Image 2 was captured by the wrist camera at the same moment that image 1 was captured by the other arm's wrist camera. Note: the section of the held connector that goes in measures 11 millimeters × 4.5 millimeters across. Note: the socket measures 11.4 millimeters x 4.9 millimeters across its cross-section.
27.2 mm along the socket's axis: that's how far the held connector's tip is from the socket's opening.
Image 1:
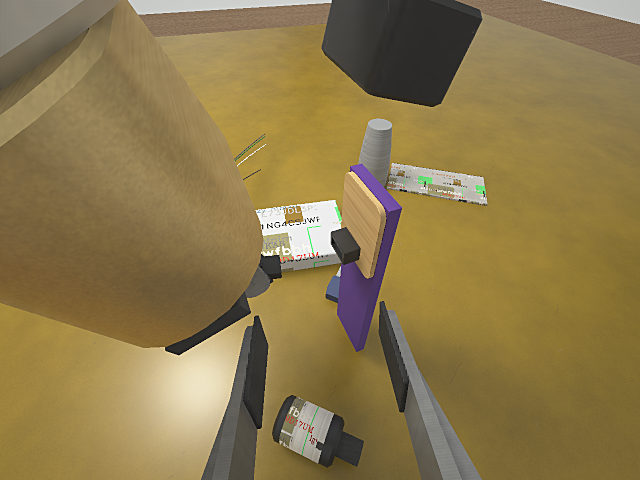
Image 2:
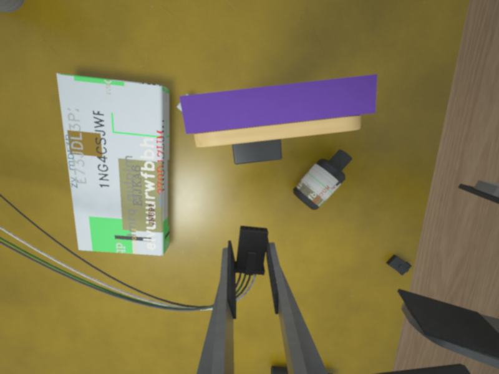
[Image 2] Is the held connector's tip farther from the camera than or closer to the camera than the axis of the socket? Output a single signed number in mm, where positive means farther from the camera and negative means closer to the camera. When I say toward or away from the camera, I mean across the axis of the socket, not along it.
4.3
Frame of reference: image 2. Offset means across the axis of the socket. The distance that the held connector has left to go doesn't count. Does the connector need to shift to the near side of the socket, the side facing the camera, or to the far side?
near
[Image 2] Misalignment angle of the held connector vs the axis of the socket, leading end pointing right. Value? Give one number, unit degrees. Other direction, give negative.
13
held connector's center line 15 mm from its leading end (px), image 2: [249, 262]
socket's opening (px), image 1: [336, 248]
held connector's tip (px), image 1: [280, 266]
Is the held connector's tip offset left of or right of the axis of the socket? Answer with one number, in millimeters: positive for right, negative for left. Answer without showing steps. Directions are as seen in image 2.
-3.8
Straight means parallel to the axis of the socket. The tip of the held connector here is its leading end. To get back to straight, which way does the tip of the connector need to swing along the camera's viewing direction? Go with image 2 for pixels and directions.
Toward the camera
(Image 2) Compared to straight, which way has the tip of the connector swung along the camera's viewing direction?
Away from the camera
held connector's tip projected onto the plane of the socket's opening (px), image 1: [333, 248]
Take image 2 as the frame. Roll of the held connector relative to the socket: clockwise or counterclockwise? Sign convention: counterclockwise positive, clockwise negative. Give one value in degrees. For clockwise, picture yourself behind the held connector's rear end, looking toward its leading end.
0
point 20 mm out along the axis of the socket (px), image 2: [262, 215]
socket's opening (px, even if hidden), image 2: [257, 160]
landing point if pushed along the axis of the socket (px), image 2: [246, 159]
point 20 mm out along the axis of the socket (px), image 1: [297, 261]
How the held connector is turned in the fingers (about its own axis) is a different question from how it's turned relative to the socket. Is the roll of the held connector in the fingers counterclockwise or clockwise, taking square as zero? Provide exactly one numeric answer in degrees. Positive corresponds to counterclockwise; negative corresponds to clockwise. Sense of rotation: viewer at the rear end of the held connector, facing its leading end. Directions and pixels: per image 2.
0
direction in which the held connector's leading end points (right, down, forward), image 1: [0.98, -0.10, 0.16]
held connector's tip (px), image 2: [254, 228]
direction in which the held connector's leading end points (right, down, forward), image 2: [0.12, -0.97, -0.22]
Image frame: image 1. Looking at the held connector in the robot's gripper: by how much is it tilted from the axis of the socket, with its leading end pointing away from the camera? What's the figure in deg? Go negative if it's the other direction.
-6
